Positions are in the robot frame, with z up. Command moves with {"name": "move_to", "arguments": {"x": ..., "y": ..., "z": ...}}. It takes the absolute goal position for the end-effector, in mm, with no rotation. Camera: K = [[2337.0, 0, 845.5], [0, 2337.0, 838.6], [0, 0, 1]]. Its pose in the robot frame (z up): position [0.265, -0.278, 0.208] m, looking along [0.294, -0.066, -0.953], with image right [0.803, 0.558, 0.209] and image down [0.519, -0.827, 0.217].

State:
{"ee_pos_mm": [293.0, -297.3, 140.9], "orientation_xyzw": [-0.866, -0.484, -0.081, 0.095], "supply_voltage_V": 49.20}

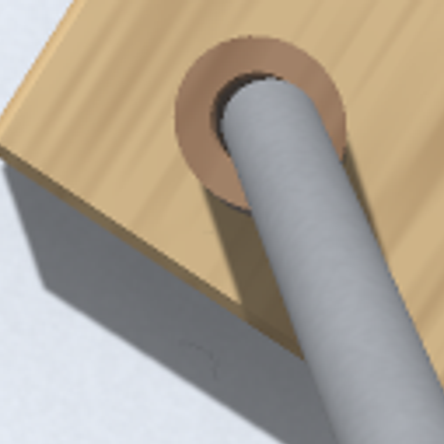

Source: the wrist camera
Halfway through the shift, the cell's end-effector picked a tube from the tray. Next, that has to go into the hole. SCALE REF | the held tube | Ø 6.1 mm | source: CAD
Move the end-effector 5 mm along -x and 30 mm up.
{"name": "move_to", "arguments": {"x": 288.0, "y": -297.3, "z": 170.9}}
